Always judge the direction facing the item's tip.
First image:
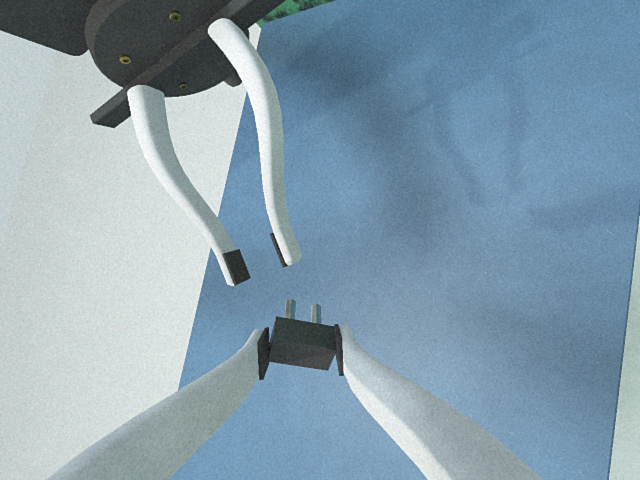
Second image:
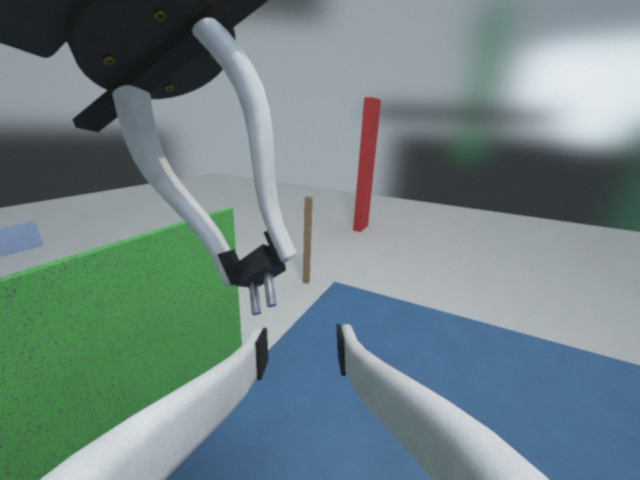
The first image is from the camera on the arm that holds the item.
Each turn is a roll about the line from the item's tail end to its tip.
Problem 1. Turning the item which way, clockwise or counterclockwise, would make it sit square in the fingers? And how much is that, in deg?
16° clockwise
